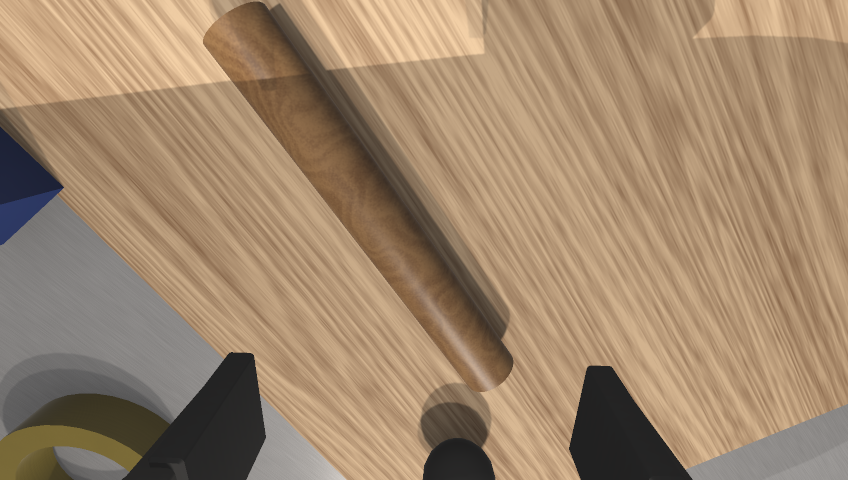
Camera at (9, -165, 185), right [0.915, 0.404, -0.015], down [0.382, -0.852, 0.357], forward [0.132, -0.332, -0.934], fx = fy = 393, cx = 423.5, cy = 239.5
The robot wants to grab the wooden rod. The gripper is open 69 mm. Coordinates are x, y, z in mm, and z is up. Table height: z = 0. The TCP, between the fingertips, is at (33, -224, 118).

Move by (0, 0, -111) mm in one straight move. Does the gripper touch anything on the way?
Yes.

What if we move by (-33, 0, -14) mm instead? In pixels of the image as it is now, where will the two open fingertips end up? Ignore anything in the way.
(152, 310) and (439, 321)

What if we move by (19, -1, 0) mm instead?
(341, 428) and (646, 439)

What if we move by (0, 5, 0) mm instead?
(267, 380) and (589, 392)

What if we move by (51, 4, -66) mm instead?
(458, 309) and (635, 315)

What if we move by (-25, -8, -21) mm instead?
(193, 328) and (451, 337)

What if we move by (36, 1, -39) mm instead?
(417, 342) and (630, 350)
